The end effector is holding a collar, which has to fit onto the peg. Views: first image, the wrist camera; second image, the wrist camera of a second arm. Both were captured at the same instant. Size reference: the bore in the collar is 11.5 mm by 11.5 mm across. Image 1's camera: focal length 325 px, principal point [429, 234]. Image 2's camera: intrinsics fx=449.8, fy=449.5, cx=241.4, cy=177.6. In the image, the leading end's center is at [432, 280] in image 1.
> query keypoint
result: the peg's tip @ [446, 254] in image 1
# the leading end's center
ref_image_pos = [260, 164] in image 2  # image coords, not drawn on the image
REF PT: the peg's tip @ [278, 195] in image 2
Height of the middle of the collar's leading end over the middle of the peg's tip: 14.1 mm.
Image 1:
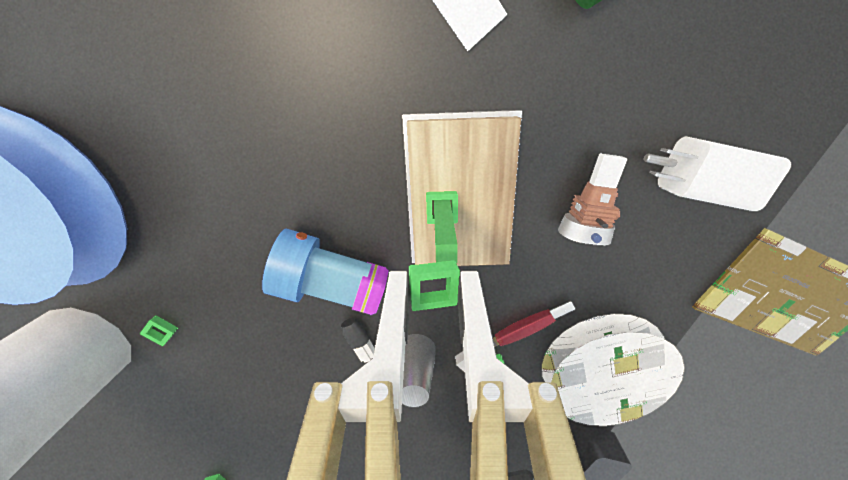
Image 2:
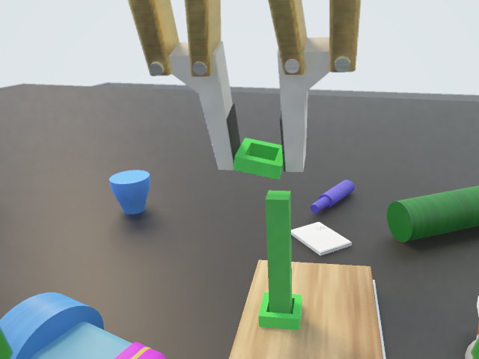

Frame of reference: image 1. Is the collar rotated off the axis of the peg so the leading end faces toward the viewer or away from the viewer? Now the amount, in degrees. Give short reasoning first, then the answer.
If it were straight, the collar would be seen about 33° from end-on
It's seen about 42° from end-on
Its rear end leans 42 - 33 = 9° away from the viewer, so its leading end points toward the viewer
Answer: 9° toward
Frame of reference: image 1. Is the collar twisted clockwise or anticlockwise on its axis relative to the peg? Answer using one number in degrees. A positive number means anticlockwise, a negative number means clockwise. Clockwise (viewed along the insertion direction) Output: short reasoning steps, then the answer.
Across its leading end, its midline runs from [409, 283] to [454, 277]
Matched to the peg, that would run from [409, 284] to [454, 277]
So it's rolled about 2° clockwise
Answer: -2
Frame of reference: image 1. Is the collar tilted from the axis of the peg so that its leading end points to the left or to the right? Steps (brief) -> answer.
Leading end at [432, 280]
10 mm back along its center line: [437, 298]
If it were straight, that would be at [432, 296]
The difference has a component of 5.3 px to the right
At about 2.78 px/mm, that's 5.3 / 2.78 = 1.9 mm
Its rear end leans asin(1.9 / 10) = 11° that way, so its leading end points to the left
Answer: left
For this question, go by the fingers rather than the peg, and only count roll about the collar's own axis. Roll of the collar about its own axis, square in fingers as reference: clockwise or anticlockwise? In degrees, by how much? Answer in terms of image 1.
1° clockwise
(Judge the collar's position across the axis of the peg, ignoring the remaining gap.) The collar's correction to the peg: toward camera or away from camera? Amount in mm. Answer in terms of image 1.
Toward camera, 3.5 mm.
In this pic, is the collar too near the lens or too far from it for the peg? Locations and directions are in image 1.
Too far
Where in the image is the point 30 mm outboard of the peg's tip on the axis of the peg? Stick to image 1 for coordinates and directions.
[450, 297]
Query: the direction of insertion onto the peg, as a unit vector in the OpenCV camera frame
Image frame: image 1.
[0.00, -0.42, 0.91]
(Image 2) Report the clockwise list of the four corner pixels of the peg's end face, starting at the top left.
[268, 190], [290, 191], [288, 199], [265, 199]
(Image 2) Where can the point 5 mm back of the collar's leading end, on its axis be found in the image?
[262, 153]
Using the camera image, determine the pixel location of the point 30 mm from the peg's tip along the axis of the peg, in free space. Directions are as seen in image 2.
[276, 122]
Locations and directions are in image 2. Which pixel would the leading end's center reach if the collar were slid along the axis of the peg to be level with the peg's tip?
[261, 198]
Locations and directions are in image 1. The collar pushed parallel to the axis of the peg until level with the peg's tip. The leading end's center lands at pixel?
[431, 262]
